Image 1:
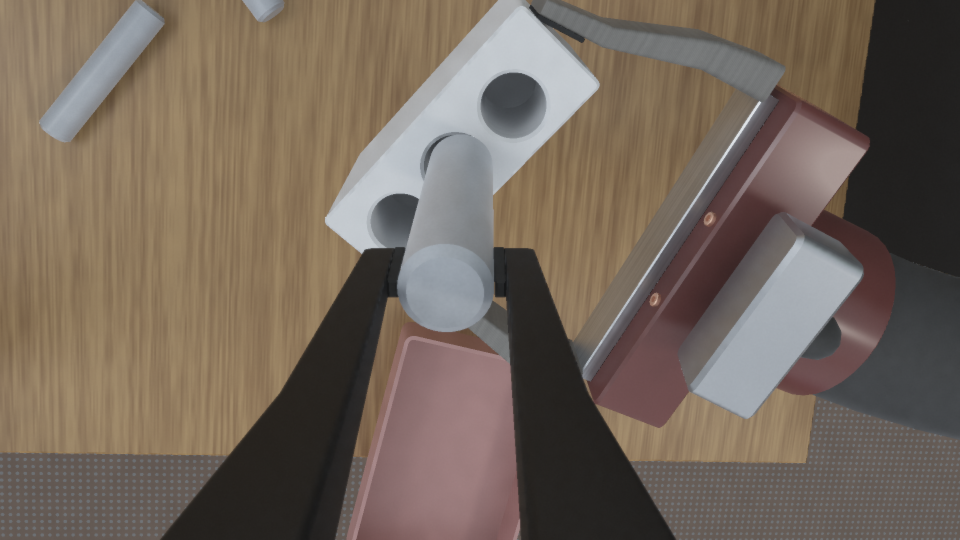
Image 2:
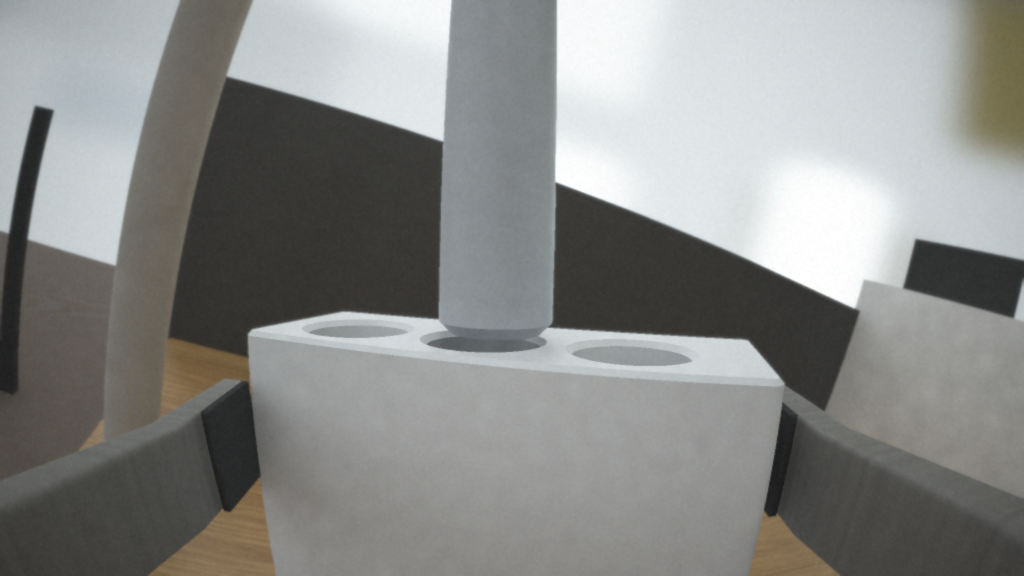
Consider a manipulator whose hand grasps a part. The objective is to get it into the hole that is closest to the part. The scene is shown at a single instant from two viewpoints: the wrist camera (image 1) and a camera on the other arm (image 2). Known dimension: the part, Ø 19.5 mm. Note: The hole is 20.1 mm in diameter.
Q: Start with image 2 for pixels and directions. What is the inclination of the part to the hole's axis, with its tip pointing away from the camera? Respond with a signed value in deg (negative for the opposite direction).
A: -1
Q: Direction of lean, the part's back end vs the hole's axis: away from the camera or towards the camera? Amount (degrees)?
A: away, 1 degree
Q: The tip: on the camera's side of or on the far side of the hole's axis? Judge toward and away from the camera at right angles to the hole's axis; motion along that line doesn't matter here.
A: camera's side
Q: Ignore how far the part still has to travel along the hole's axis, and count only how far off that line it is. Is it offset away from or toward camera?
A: Toward
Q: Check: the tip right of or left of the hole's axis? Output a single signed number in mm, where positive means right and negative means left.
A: 2
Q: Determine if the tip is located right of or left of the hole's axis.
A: right
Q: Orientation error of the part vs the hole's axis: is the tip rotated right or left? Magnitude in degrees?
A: 0 degrees
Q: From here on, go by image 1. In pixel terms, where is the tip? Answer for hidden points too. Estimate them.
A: (461, 163)
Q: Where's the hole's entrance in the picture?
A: (455, 167)
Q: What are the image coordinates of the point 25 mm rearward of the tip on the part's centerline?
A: (458, 188)
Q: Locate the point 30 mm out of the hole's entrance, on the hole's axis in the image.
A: (452, 197)
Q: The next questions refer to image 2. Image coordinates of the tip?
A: (495, 332)
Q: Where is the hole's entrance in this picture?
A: (483, 339)
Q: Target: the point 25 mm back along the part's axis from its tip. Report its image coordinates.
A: (498, 187)
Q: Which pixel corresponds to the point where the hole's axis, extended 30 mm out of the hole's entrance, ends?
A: (487, 167)
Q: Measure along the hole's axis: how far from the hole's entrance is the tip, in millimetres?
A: 1 mm
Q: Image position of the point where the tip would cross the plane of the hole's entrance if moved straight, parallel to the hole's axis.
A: (495, 340)
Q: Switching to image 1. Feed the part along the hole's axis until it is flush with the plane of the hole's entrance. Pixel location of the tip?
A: (461, 162)
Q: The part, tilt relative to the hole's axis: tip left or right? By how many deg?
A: right, 1 degree
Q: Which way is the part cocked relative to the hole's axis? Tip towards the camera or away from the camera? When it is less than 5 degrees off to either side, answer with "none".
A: none
